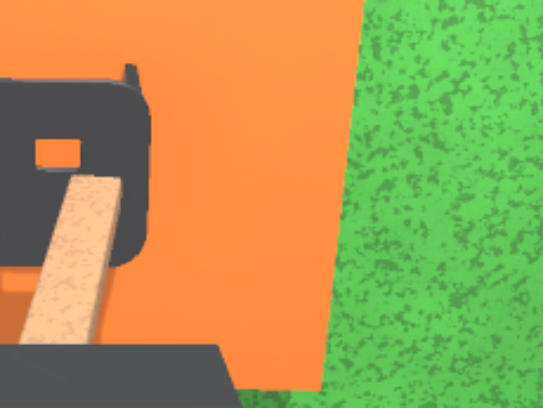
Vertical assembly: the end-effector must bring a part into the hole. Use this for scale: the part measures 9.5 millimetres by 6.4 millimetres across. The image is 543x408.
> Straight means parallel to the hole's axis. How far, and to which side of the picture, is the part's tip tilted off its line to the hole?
6° to the right
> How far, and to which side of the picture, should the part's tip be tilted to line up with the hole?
6° to the left
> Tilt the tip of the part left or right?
Left
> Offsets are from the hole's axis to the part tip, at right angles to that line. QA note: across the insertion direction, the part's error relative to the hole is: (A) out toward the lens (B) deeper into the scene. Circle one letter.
A
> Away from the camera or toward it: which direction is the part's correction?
Away from the camera.
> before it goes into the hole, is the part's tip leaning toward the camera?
yes
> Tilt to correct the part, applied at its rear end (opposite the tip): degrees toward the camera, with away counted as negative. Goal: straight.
10°
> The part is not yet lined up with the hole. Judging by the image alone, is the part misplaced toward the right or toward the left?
Toward the right
